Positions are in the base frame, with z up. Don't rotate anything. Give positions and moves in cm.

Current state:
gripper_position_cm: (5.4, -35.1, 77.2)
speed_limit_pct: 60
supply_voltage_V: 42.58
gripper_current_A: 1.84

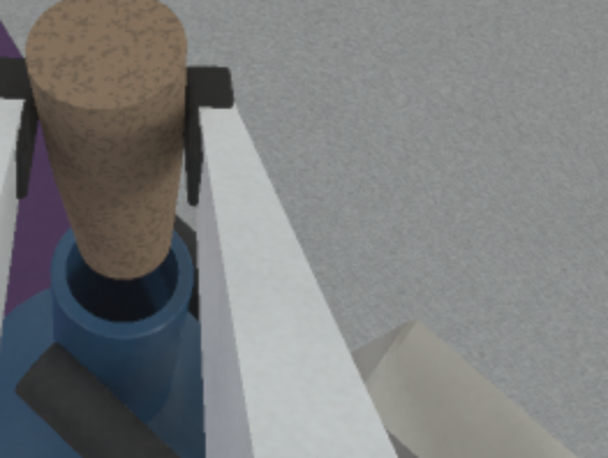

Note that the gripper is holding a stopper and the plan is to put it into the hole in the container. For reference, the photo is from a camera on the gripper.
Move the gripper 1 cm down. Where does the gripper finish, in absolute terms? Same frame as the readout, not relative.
(5.4, -35.1, 76.2)
